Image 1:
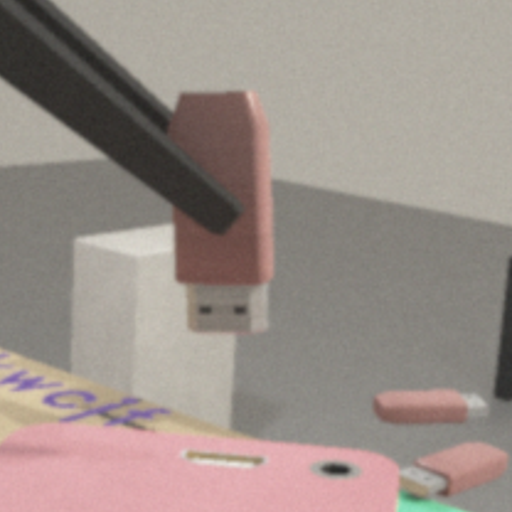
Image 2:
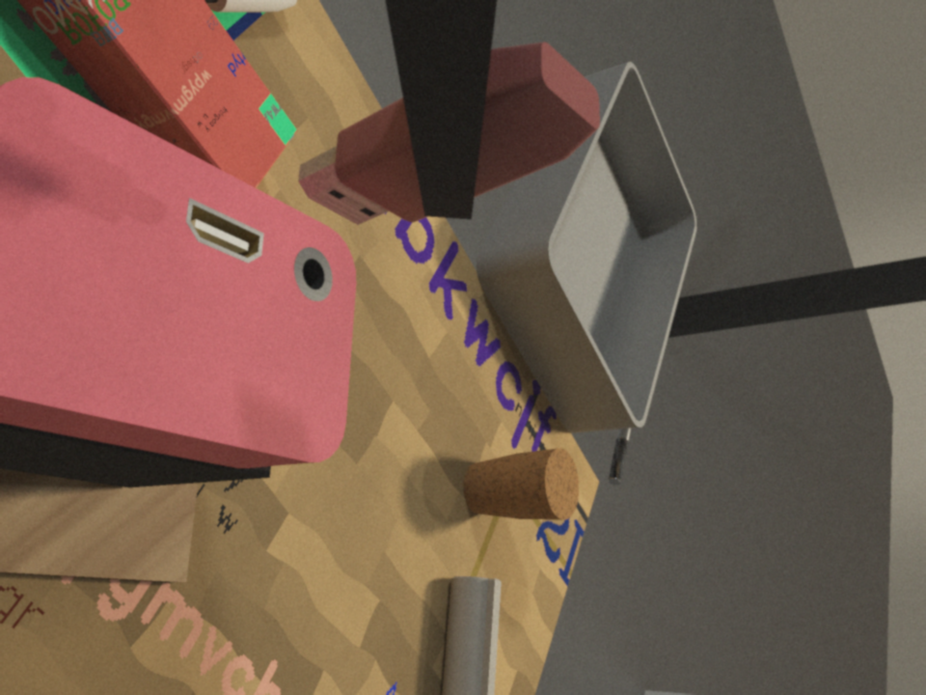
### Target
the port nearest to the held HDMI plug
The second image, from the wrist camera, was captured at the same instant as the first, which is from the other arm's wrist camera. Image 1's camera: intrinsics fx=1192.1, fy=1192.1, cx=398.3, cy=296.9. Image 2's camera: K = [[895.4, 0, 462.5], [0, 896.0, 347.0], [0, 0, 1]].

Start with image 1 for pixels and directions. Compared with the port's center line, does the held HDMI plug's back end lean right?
no

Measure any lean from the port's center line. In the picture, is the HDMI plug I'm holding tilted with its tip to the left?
No

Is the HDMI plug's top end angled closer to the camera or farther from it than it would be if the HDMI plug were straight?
It's angled farther from the camera.

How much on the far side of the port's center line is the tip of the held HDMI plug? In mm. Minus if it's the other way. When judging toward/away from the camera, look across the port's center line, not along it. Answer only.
0.2

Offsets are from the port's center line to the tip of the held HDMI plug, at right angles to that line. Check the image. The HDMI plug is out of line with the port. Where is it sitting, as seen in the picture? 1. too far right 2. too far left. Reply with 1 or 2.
2

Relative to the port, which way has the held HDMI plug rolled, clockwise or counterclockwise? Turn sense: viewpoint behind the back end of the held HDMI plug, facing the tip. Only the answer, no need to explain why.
clockwise

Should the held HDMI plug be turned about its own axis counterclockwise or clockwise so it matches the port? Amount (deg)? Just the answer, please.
counterclockwise, 3.9°
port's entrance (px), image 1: [223, 459]
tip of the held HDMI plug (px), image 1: [226, 331]
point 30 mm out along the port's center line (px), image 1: [232, 301]
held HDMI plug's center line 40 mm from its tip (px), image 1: [218, 104]
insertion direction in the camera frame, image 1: [-0.09, 0.97, 0.24]
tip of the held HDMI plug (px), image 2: [333, 199]
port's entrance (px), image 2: [225, 234]
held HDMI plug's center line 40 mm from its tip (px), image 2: [556, 93]
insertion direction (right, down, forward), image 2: [-0.82, 0.13, 0.55]
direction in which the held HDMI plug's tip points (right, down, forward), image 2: [-0.76, 0.22, 0.61]
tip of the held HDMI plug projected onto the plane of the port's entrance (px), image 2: [222, 232]
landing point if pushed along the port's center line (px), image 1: [219, 458]
